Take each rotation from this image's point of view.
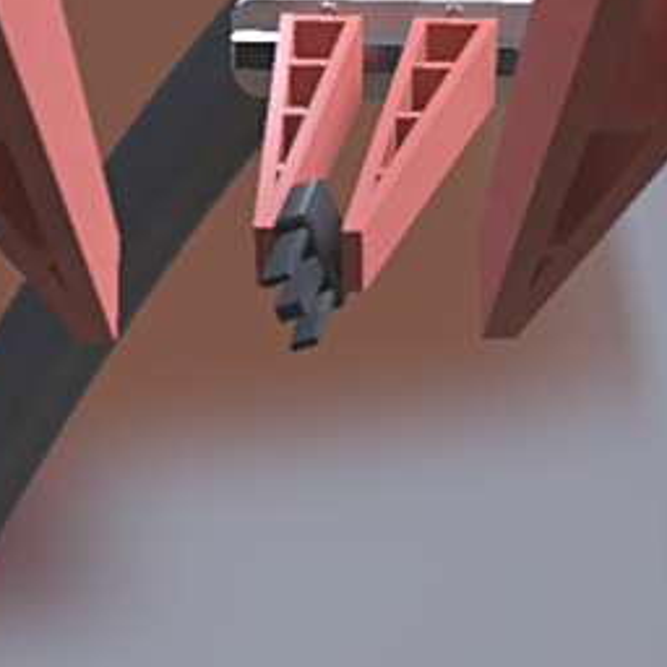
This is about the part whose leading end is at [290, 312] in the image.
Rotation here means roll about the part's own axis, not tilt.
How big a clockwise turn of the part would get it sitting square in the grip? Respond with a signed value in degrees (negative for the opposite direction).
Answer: 21
